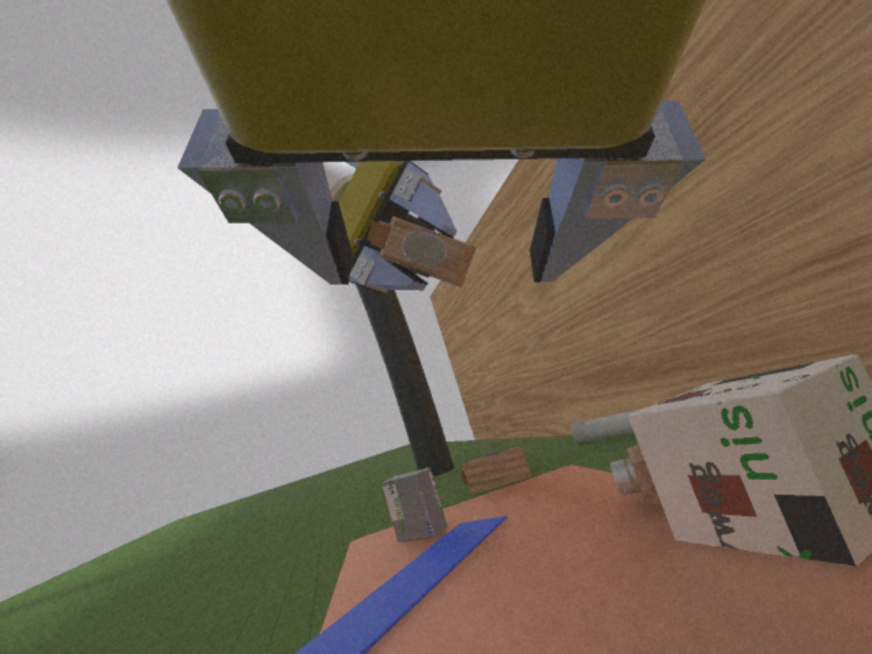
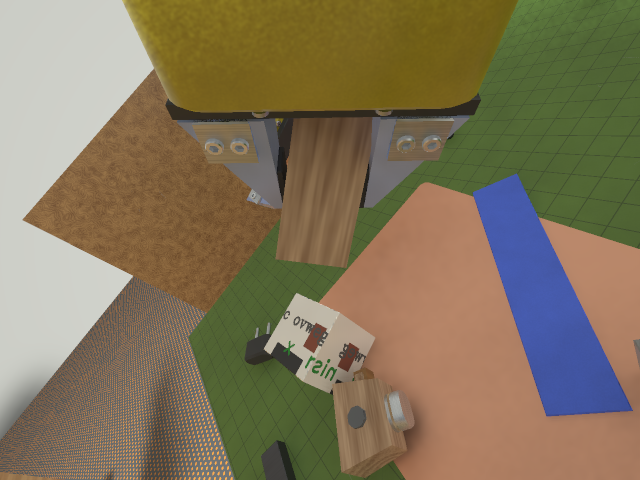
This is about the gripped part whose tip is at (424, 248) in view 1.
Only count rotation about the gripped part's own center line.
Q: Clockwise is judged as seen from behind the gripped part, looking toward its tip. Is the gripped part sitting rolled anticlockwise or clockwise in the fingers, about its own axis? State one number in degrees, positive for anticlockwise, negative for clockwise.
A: -10

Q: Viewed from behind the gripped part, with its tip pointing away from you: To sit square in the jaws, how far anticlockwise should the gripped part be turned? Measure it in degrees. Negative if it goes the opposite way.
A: 10

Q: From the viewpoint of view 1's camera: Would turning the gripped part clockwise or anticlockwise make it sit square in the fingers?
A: Clockwise

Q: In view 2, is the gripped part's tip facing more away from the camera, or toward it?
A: Away

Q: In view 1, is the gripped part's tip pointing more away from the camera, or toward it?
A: Toward
